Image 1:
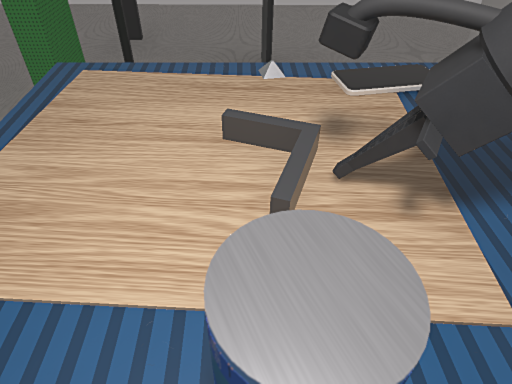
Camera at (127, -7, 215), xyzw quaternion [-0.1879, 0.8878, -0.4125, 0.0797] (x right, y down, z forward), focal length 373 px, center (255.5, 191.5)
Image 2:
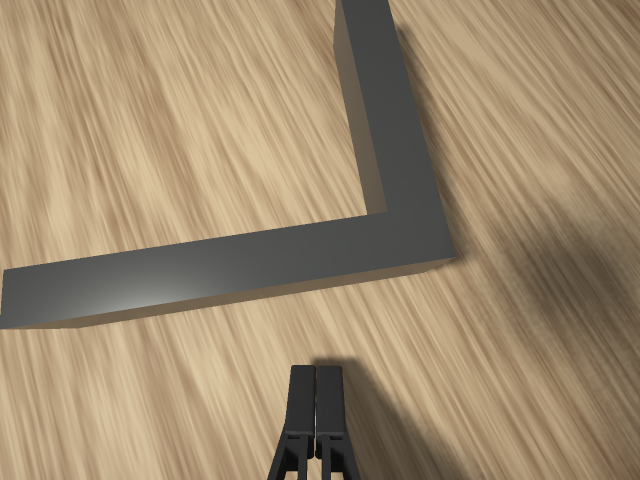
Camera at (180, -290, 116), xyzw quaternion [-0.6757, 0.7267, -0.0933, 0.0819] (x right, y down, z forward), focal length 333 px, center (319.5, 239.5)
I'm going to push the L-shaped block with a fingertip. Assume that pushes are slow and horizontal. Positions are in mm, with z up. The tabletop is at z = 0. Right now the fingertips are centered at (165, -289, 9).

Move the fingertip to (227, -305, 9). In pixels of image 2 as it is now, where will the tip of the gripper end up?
(350, 184)

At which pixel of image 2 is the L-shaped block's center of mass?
(302, 199)

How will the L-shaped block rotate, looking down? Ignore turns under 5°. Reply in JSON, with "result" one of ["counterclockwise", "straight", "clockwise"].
{"result": "counterclockwise"}

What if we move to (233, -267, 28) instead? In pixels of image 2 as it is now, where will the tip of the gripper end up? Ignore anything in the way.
(224, 145)

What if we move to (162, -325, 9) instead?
(434, 377)

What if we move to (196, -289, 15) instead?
(309, 272)
